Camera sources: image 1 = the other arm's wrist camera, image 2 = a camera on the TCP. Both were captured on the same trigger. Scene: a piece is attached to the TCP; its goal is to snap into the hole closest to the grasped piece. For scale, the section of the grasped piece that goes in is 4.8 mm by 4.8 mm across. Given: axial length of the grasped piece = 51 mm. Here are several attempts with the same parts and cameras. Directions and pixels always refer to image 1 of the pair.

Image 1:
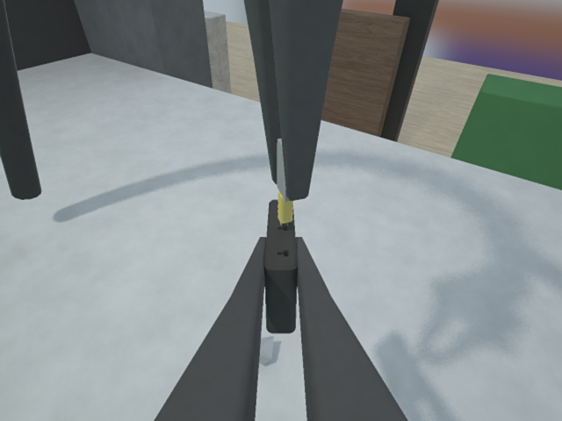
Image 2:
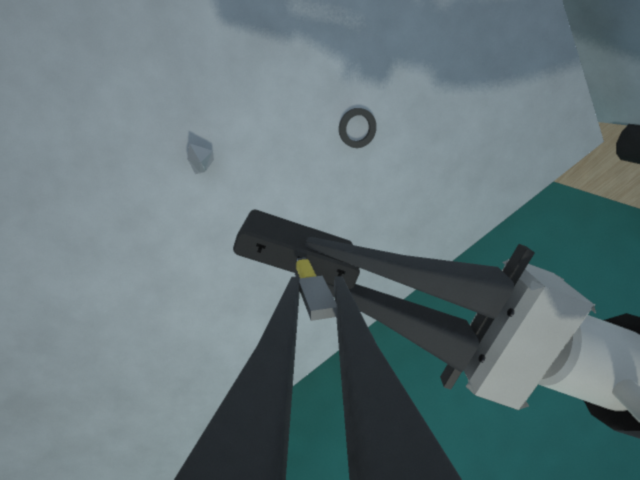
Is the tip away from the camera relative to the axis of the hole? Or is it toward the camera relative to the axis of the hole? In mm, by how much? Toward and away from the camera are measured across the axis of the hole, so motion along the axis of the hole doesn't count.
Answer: 0.1 mm away

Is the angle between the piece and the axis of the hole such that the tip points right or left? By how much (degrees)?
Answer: 1.0° left

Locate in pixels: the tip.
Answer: (284, 224)

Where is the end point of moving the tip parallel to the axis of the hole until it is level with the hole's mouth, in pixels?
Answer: (284, 228)

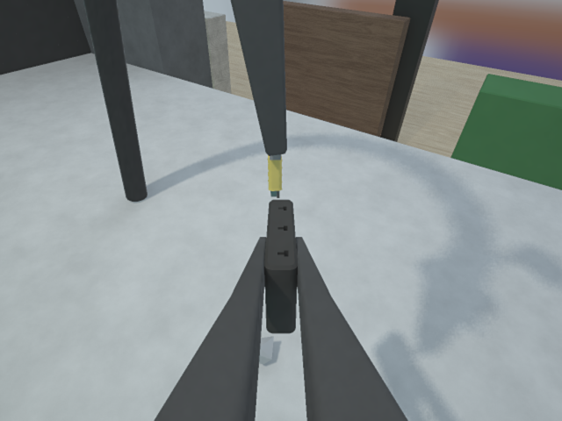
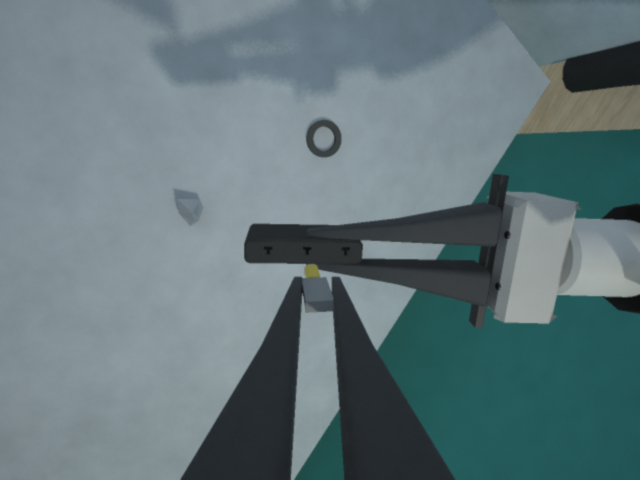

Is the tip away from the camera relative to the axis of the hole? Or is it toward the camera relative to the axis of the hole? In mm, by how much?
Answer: 0.4 mm toward

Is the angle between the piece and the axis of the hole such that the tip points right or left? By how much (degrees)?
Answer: 0.0°

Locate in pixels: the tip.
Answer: (275, 196)

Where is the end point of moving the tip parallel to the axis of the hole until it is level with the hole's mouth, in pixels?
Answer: (275, 228)
